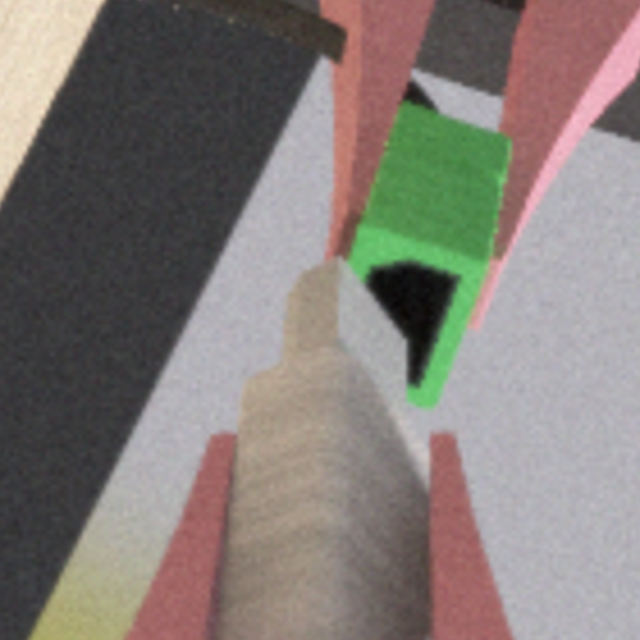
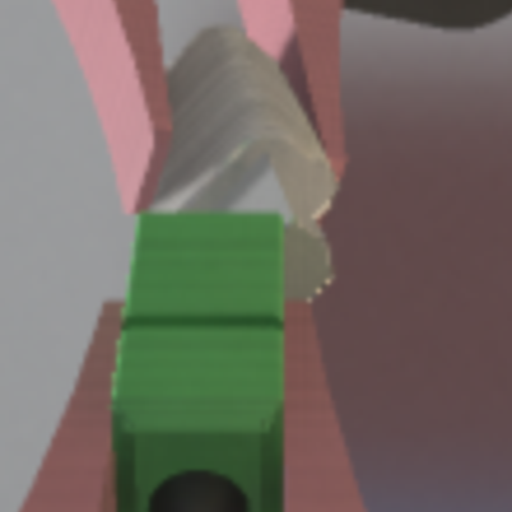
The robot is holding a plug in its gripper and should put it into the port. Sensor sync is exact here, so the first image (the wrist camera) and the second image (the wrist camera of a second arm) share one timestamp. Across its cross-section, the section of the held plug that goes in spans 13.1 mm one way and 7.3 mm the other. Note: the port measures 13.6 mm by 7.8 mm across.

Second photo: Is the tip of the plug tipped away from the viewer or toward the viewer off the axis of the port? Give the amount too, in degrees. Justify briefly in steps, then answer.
Tip at (272, 290)
50 mm back along its center line: (198, 90)
If it were straight, that would be at (274, 51)
The difference has a component of 37.9 px away from the viewer
At about 7.55 px/mm, that's 37.9 / 7.55 = 5.0 mm
Its rear end leans asin(5.0 / 50) = 6° that way, so its tip points toward the viewer
So: 6° toward

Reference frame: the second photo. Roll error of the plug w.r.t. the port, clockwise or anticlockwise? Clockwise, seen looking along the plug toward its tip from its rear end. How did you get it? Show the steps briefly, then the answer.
Across its tip, its midline runs from (224, 339) to (321, 240)
Matched to the port, that would run from (273, 352) to (272, 226)
So it's rolled about 45° anticlockwise
So: Anticlockwise

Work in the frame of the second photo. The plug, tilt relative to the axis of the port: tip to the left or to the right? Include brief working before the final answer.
Tip at (272, 290)
50 mm back along its center line: (198, 90)
If it were straight, that would be at (274, 51)
The difference has a component of 74.2 px to the left
At about 8.45 px/mm, that's 74.2 / 8.45 = 8.8 mm
Its rear end leans asin(8.8 / 50) = 10° that way, so its tip points to the right
So: Right
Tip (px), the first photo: (342, 312)
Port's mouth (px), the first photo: (398, 320)
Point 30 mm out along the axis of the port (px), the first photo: (345, 520)
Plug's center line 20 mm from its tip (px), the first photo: (336, 463)
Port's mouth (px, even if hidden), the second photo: (212, 299)
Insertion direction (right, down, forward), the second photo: [0.00, 0.44, -0.90]
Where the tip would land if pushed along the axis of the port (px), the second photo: (272, 300)
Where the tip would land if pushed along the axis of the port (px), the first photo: (345, 303)

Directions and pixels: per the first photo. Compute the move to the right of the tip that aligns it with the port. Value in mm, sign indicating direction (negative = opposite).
5.5

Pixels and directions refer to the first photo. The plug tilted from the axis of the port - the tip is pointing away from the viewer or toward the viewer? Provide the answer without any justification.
Toward

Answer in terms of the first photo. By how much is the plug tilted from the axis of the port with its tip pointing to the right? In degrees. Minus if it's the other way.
-10

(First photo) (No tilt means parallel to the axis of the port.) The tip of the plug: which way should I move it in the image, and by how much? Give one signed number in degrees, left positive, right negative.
-10°
